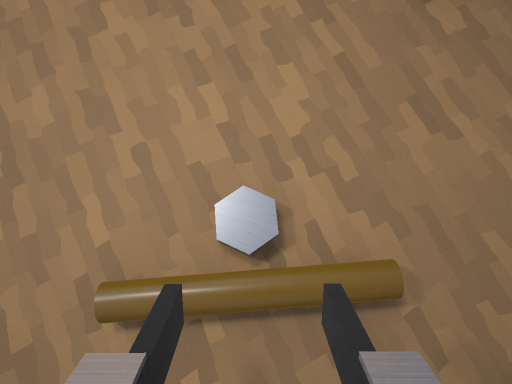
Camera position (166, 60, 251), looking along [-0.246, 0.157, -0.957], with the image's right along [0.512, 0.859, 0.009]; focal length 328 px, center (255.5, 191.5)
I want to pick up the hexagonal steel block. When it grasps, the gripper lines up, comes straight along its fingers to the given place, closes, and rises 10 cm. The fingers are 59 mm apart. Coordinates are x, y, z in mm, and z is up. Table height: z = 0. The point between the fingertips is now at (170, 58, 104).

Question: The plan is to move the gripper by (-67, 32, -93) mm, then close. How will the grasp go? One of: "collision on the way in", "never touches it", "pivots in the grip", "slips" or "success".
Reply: success
